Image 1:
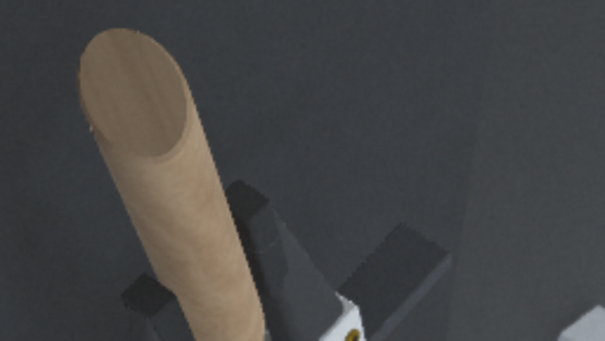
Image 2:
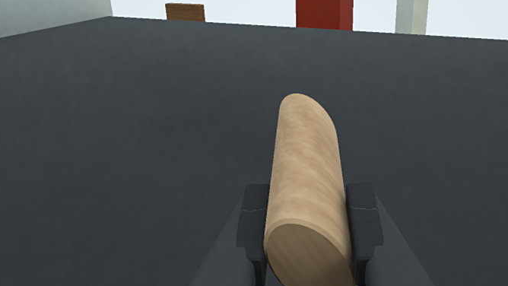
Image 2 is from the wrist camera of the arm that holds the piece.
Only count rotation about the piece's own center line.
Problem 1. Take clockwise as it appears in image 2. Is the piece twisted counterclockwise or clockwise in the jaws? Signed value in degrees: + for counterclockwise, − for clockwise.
+27
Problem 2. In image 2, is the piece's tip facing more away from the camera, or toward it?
away
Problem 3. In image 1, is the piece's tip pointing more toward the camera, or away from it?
toward
